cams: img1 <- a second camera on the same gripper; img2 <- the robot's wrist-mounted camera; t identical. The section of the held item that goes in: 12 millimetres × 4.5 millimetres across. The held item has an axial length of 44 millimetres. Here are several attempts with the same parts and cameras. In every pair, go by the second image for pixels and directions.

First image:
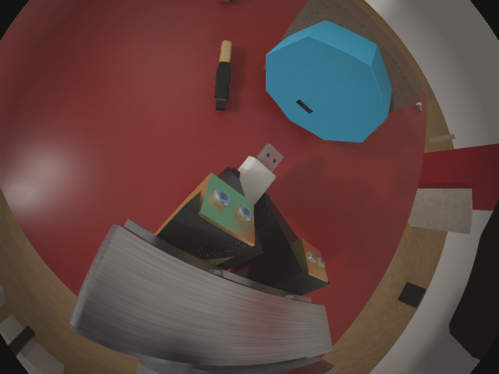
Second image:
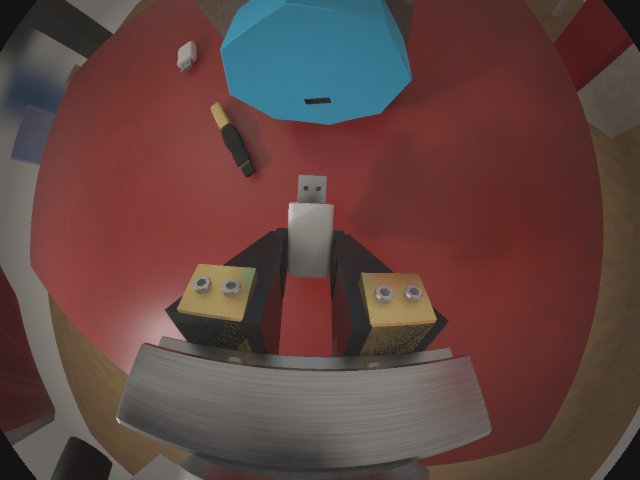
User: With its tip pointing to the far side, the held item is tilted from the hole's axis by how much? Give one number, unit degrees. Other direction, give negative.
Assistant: -10

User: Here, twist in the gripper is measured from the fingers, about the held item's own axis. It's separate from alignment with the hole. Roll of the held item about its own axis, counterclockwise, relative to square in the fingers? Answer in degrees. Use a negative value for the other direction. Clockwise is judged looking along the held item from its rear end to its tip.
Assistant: 1

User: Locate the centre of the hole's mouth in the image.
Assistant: (317, 101)

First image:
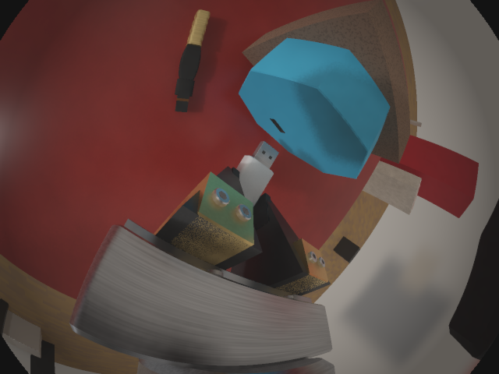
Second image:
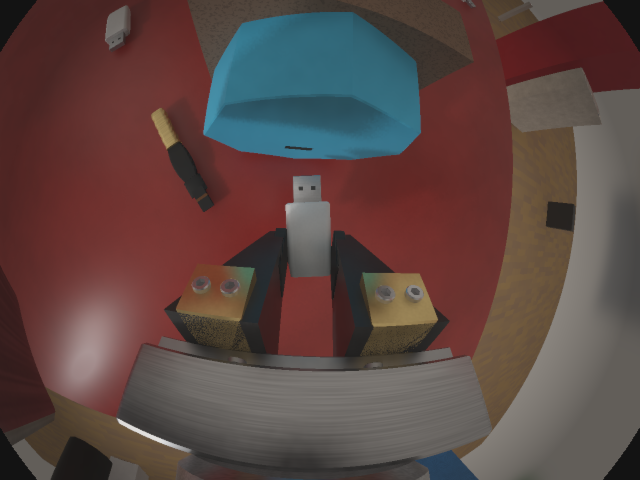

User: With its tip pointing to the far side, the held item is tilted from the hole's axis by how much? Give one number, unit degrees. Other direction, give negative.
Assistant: 5

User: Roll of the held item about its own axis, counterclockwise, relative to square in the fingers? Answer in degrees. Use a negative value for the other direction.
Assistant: 0

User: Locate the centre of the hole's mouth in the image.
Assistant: (298, 148)

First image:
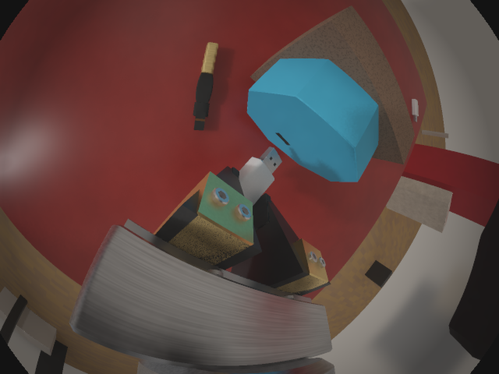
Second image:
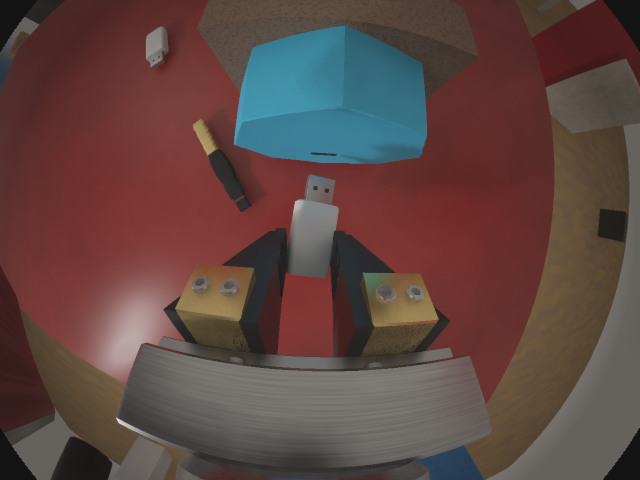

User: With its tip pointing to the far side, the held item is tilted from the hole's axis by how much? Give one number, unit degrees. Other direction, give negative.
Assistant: 8

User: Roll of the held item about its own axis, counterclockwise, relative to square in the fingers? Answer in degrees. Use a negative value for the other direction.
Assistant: -15

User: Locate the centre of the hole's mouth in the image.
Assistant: (323, 154)

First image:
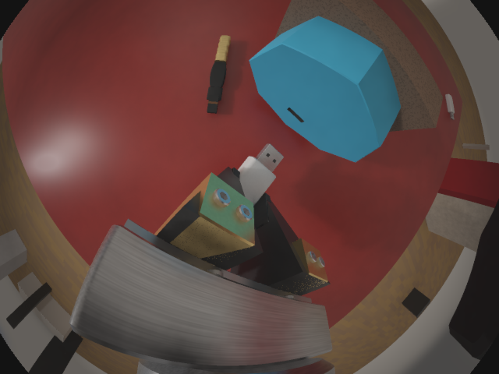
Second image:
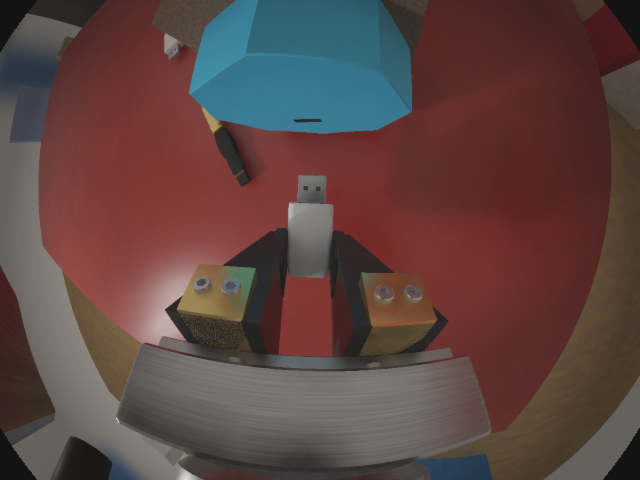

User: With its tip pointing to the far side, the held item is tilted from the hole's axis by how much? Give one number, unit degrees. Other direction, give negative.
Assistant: 4

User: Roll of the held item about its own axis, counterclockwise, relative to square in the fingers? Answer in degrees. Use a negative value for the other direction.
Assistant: 3

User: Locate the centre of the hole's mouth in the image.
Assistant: (307, 120)

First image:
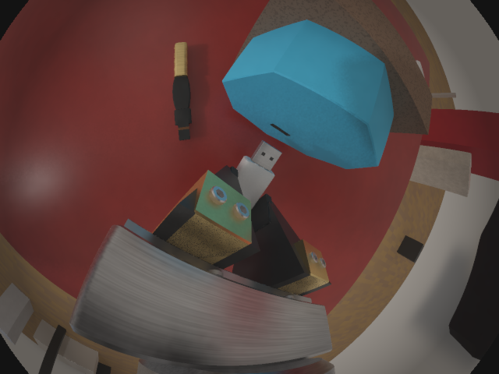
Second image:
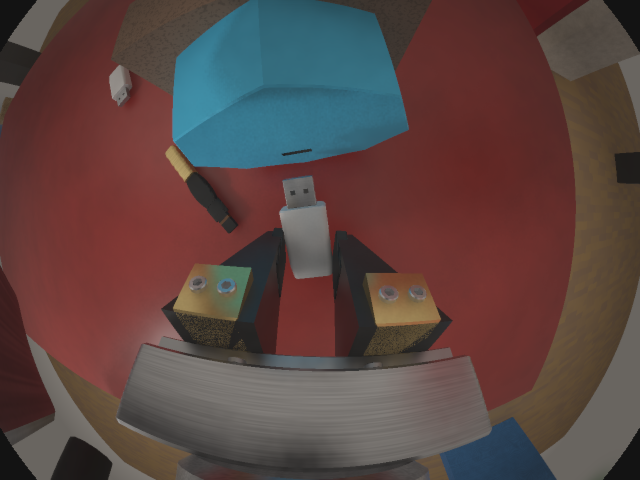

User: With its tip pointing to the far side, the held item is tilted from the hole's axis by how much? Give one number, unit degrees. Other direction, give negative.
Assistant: -14

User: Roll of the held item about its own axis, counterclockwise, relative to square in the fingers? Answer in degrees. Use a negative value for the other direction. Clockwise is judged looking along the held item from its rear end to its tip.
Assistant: 2

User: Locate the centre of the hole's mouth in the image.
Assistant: (296, 152)
